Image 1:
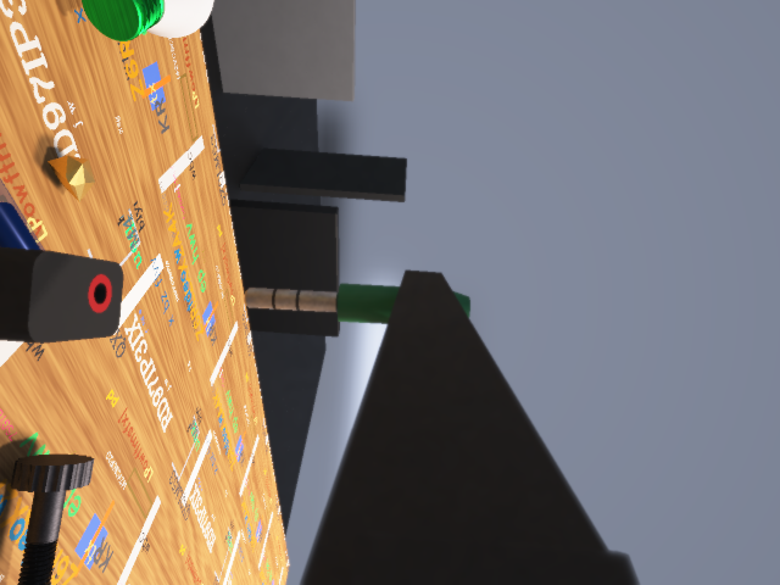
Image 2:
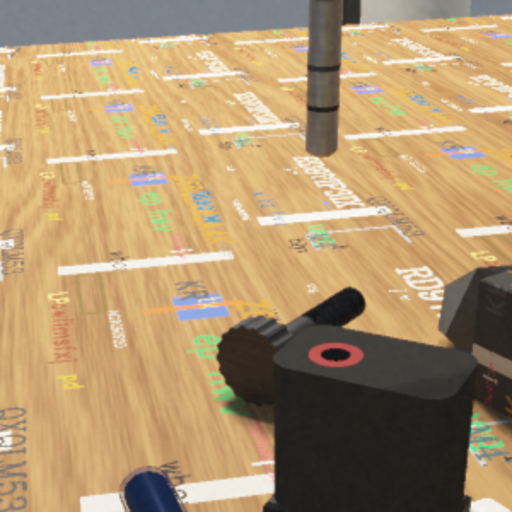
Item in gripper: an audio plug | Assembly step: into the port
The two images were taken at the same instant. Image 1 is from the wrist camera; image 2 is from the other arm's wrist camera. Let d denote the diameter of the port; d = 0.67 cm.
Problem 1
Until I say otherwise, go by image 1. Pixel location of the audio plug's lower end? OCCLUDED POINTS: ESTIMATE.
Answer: x=246, y=297

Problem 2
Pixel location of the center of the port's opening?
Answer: x=100, y=293

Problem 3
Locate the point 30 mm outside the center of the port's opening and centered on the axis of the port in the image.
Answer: x=195, y=300

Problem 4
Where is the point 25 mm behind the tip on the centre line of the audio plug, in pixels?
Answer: x=324, y=301

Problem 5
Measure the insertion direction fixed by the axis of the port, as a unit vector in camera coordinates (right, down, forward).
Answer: [-1.00, -0.07, 0.01]

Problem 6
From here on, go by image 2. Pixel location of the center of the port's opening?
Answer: x=335, y=354

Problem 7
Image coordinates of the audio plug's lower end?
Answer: x=321, y=154

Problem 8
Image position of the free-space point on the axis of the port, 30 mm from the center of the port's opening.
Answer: x=339, y=224

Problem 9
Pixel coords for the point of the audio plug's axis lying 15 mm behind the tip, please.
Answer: x=323, y=76

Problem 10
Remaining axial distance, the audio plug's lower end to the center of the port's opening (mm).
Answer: 45 mm

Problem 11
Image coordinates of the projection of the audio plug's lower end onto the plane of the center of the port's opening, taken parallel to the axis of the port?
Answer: x=317, y=355

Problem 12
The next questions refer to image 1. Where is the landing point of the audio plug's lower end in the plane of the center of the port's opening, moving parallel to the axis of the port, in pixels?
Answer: x=107, y=287

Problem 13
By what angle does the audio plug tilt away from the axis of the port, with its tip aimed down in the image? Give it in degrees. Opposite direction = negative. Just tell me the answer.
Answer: 1

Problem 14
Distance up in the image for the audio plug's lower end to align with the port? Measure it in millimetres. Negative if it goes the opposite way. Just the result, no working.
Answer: -2

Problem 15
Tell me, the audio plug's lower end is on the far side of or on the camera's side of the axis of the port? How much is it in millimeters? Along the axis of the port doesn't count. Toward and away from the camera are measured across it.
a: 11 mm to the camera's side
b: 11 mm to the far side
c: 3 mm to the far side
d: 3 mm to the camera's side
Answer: c

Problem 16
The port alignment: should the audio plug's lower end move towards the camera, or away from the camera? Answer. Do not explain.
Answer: towards

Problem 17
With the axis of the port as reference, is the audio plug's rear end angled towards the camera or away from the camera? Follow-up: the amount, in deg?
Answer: 1° towards

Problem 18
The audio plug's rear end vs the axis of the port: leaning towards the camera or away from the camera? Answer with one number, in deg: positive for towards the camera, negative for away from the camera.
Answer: 1
